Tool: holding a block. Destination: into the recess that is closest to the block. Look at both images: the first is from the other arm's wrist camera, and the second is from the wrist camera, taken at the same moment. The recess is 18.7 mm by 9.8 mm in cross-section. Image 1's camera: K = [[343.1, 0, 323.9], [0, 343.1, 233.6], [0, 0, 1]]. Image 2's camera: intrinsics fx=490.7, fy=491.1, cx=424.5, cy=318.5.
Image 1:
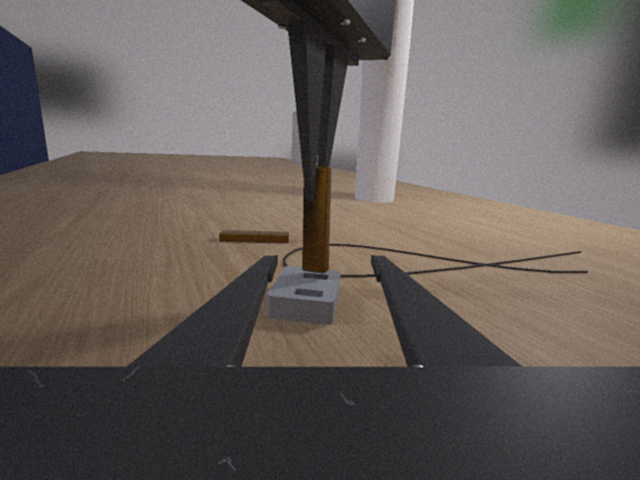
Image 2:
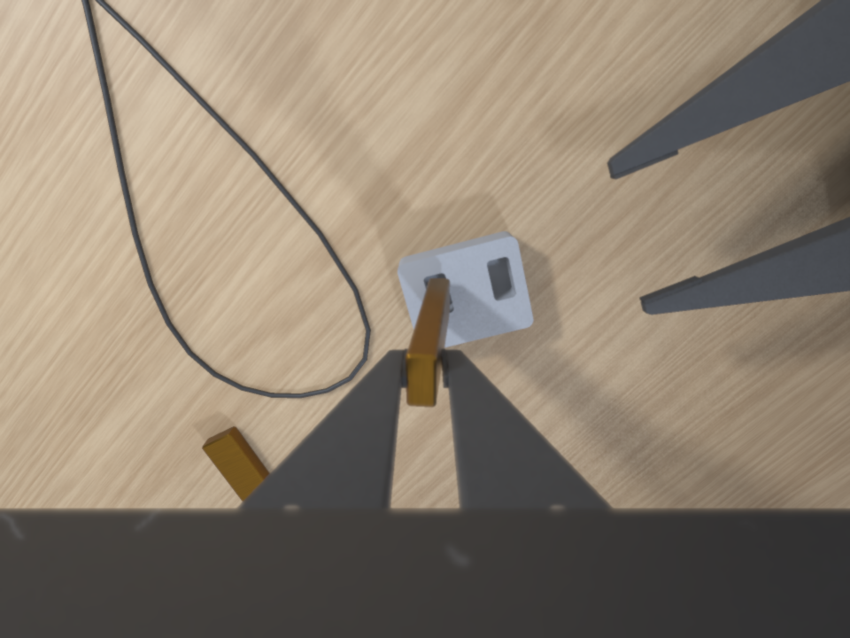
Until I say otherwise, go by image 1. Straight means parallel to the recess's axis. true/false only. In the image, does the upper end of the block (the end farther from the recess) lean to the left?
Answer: true
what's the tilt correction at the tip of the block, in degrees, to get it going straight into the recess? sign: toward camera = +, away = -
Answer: -7.0°
